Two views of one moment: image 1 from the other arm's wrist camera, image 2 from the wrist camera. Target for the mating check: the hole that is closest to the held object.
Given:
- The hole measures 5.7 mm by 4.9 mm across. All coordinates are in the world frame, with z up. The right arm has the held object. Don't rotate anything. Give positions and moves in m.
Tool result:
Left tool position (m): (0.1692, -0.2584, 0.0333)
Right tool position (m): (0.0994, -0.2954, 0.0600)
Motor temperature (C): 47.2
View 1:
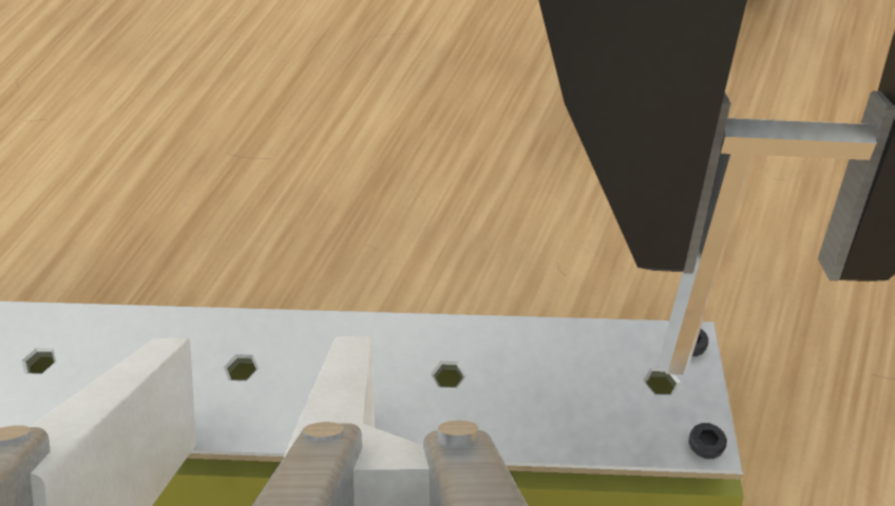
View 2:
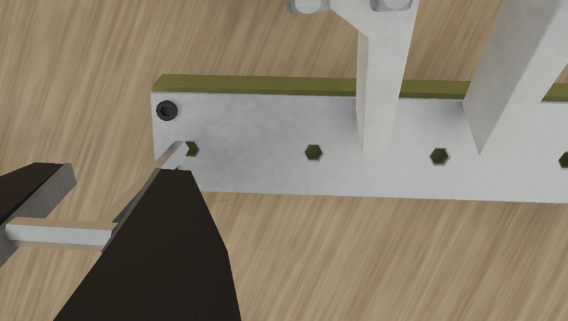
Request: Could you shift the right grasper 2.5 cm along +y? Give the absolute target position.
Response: (0.0994, -0.2704, 0.0600)
